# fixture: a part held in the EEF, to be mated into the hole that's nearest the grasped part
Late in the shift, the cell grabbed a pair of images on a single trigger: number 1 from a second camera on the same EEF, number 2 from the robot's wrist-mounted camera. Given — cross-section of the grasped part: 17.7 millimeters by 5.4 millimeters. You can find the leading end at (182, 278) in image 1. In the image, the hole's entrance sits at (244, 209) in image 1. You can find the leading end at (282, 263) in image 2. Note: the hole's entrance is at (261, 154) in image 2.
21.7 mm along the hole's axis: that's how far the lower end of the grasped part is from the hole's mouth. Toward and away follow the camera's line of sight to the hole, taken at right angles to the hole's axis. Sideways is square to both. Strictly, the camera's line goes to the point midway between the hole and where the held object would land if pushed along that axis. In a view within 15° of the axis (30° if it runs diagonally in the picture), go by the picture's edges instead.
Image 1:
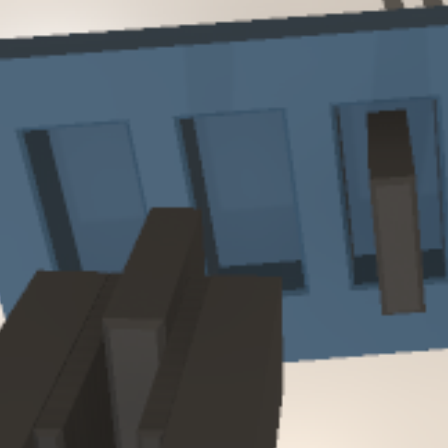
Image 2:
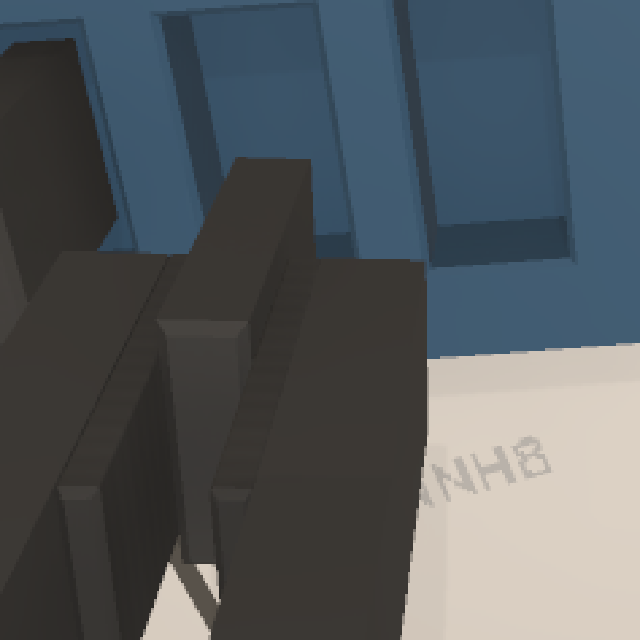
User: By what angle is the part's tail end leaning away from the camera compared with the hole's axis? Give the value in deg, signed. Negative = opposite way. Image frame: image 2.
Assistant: 0

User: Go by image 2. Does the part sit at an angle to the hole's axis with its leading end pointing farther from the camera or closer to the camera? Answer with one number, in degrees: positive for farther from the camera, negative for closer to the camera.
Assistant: 0

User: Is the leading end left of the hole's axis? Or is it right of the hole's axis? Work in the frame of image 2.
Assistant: right

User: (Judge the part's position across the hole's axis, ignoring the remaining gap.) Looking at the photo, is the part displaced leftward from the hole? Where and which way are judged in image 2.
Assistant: No

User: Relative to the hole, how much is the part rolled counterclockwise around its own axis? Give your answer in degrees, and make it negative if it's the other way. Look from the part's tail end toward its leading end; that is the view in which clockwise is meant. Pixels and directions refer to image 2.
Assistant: -7

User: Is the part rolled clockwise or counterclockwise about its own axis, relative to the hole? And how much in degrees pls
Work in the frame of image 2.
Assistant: 7 degrees clockwise

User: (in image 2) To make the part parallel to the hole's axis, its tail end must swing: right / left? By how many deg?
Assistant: 0 degrees
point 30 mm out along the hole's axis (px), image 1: (219, 314)
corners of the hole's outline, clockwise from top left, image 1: (178, 120), (281, 112), (305, 290), (211, 298)
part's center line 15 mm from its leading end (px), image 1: (161, 342)
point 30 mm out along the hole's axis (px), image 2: (191, 307)
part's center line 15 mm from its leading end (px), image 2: (247, 357)
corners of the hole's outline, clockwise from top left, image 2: (158, 19), (311, 8), (356, 276), (216, 287)
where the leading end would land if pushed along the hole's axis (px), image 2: (320, 158)
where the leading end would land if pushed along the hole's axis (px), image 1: (205, 206)

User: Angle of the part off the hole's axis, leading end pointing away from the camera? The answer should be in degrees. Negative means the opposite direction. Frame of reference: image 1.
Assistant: 0
